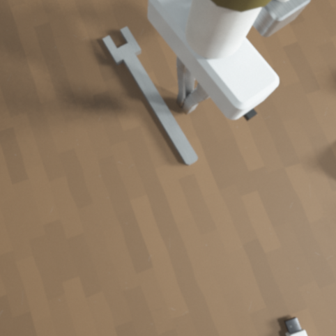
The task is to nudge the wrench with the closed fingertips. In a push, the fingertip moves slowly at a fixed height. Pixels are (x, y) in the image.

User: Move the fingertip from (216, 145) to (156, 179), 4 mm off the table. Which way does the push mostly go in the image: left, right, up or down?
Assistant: left

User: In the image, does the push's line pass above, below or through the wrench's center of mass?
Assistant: Below it

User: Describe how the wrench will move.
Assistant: It slides, and turns clockwise by about 25° (seen from above).
